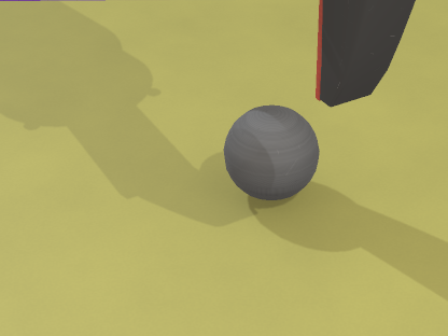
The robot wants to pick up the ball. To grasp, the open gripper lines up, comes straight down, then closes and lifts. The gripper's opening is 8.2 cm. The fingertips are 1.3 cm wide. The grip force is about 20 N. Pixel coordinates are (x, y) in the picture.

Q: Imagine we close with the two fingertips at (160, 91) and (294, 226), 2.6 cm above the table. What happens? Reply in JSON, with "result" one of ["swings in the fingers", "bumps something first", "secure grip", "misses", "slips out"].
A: {"result": "misses"}
